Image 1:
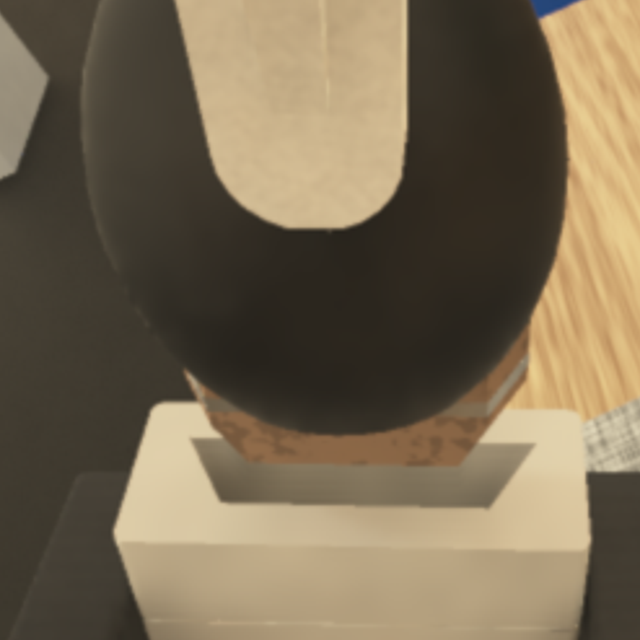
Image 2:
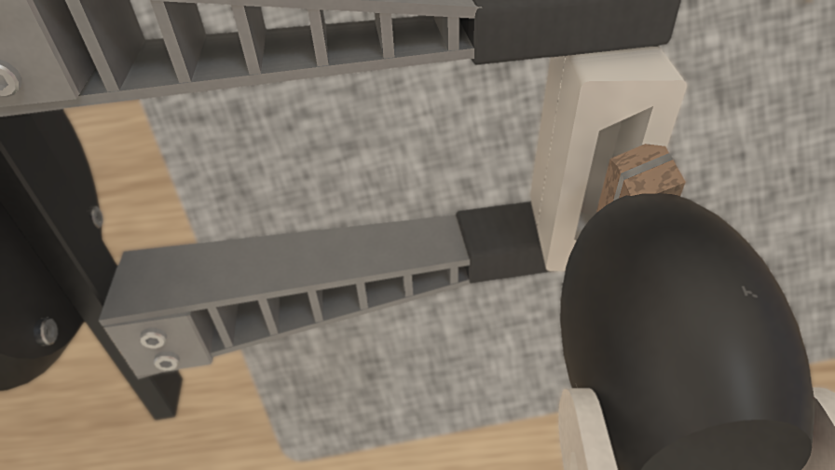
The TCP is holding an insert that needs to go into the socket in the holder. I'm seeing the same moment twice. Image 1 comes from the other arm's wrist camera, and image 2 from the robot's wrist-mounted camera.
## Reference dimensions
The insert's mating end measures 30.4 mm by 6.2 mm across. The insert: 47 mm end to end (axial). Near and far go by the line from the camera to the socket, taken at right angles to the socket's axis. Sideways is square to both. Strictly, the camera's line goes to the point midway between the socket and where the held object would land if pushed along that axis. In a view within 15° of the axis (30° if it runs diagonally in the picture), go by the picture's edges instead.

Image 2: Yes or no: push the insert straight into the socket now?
Yes. It's lined up and straight, so guide it straight in.
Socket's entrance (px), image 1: [358, 472]
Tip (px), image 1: [355, 443]
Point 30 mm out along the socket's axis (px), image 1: [334, 212]
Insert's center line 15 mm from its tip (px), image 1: [344, 320]
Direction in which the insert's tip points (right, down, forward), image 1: [0.00, 0.75, 0.66]
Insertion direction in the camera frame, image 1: [0.00, 0.75, 0.66]
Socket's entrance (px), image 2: [607, 189]
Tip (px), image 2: [612, 203]
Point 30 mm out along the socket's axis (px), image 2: [659, 322]
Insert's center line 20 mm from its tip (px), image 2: [647, 290]
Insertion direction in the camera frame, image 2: [0.00, -0.67, 0.74]
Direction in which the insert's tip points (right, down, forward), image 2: [0.00, -0.67, 0.74]
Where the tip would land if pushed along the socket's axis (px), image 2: [607, 189]
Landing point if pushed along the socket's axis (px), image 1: [358, 472]
